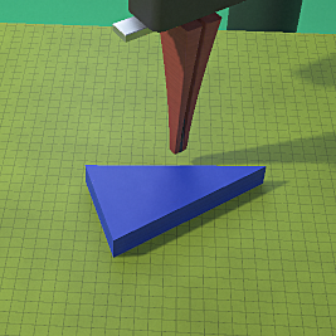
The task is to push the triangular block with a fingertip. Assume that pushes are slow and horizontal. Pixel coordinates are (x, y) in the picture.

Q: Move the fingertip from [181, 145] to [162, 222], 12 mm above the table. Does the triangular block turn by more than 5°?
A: Yes
